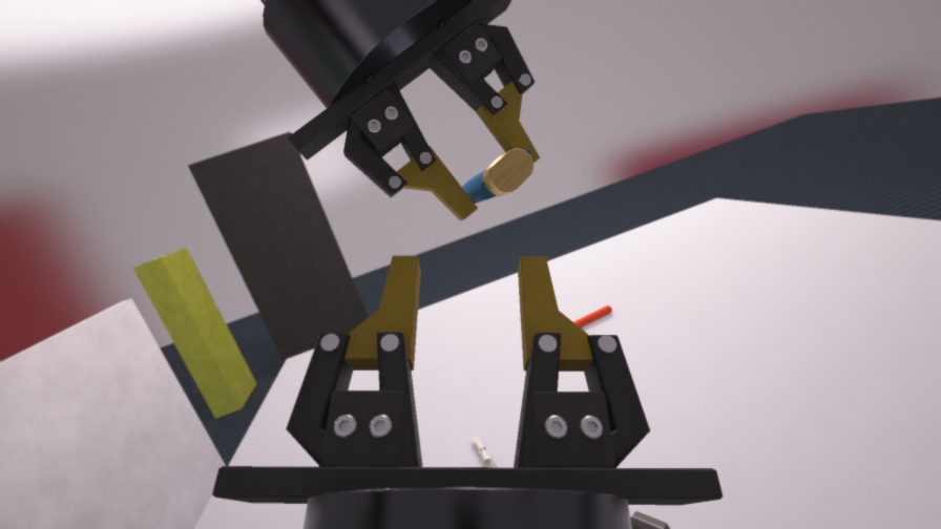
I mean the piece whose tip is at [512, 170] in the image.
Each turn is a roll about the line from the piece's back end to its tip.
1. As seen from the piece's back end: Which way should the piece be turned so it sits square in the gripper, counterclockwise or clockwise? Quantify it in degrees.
5° counterclockwise
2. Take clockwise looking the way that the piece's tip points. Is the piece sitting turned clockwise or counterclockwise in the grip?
Clockwise
